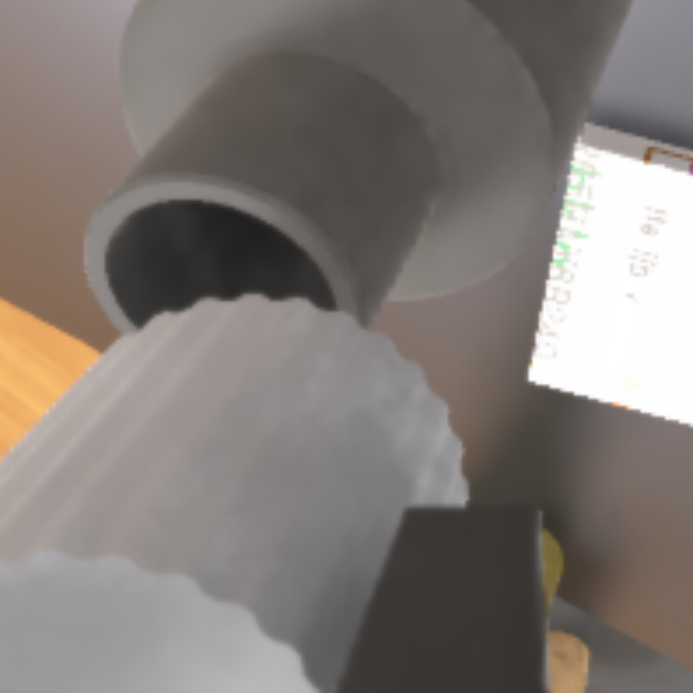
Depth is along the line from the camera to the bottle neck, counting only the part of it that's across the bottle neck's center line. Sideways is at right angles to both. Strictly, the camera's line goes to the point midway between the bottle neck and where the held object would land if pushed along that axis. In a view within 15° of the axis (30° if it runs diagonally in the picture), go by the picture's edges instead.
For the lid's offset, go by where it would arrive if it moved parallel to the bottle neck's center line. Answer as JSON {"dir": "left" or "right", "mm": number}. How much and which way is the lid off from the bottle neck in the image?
{"dir": "right", "mm": 8.4}

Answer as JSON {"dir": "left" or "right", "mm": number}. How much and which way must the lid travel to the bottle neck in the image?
{"dir": "left", "mm": 8.4}

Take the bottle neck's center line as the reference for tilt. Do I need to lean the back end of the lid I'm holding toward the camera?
No.

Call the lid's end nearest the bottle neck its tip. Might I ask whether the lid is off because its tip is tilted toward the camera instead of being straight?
No
